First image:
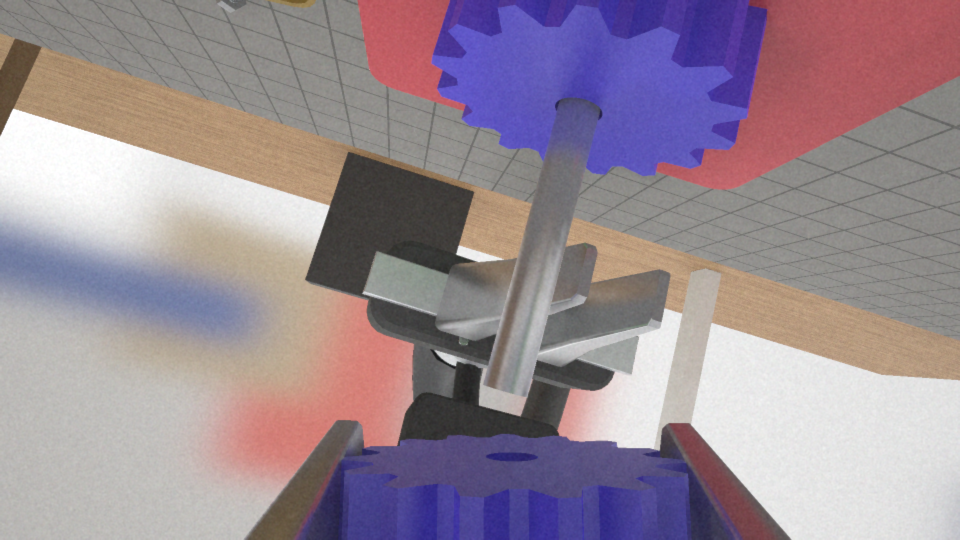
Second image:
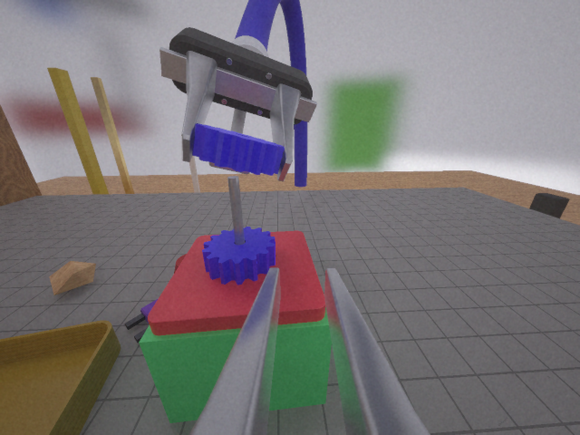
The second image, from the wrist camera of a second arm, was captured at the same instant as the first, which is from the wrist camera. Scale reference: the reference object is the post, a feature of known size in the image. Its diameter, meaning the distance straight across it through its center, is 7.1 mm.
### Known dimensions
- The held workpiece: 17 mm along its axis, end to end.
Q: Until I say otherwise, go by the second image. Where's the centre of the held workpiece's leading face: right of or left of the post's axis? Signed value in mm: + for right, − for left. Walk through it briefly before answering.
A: Leading end at (237, 162), post at (233, 177)
Gap along the axis ≈ 9.5 mm
Pushed straight on, it lands at (239, 177)
Its miss has a component of 5.8 px right
Scale that way ≈ 1.61 px/mm
Offset = 5.8 / 1.61 = 3.6 mm
Final answer: 3.6

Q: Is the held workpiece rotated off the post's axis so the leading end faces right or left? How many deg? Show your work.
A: Leading end at (237, 162)
10 mm back along its center line: (240, 146)
If it were straight, that would be at (236, 146)
The difference has a component of 4.5 px right
At about 1.7 px/mm, that's 4.5 / 1.7 = 2.6 mm
Its back end leans asin(2.6 / 10) = 15° that way, so its leading end points left
Final answer: left, 15°
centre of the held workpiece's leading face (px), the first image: (511, 456)
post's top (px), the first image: (504, 390)
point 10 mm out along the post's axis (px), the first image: (487, 456)
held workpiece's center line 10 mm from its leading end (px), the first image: (512, 525)
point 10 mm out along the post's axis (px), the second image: (231, 161)
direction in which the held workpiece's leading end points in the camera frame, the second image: [-0.26, 0.92, 0.31]
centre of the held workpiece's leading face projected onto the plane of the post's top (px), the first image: (526, 396)

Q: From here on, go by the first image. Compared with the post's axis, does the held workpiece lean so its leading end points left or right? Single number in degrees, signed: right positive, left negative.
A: -15

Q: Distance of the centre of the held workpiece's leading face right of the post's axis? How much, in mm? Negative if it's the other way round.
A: 3.5
